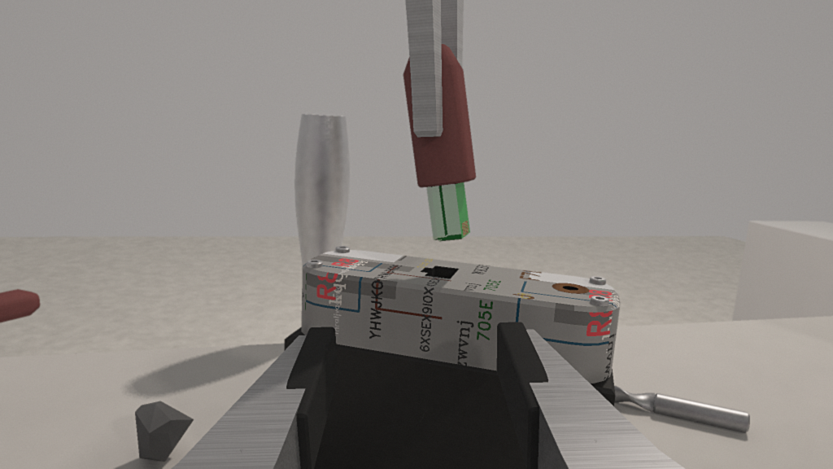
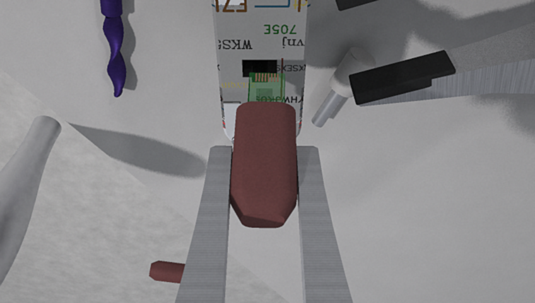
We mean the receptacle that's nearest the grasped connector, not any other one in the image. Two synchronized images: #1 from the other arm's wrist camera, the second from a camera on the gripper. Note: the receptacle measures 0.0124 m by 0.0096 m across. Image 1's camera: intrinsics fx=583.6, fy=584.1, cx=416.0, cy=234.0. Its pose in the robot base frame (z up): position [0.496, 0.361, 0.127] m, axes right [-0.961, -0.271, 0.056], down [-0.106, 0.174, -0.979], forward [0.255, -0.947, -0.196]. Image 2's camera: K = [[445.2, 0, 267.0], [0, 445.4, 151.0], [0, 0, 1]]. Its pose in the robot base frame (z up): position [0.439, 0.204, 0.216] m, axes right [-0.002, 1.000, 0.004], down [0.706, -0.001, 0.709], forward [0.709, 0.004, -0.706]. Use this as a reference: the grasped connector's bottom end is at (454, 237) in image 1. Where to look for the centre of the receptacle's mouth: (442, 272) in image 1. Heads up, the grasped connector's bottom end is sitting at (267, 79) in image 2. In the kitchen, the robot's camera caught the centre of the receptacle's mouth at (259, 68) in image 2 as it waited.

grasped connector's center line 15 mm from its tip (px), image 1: (447, 183)
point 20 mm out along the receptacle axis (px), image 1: (447, 203)
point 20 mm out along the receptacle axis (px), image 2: (259, 104)
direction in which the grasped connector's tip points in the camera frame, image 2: [0.02, -0.84, 0.55]
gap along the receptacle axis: 11.1 mm
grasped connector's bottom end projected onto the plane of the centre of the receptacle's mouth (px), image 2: (267, 60)
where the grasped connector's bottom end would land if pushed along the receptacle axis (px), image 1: (451, 275)
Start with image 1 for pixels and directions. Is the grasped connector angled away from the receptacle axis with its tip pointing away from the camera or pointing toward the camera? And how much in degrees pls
4 deg toward
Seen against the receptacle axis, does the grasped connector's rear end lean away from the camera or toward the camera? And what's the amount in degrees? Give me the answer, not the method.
4 deg away
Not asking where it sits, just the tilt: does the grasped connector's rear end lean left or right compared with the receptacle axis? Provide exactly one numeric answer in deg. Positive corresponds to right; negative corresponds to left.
-11
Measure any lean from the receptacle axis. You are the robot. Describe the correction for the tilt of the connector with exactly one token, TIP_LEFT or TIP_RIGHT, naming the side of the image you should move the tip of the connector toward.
TIP_LEFT
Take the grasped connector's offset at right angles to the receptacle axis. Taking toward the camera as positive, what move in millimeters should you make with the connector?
-3.2 mm
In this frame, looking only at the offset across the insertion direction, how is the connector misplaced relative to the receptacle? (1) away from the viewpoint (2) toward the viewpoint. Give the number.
2
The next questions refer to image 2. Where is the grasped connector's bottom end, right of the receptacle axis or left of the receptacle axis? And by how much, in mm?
2.6 mm right
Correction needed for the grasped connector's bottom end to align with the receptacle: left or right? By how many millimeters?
2.6 mm left
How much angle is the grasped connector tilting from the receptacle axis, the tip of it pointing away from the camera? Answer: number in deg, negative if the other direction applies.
-12
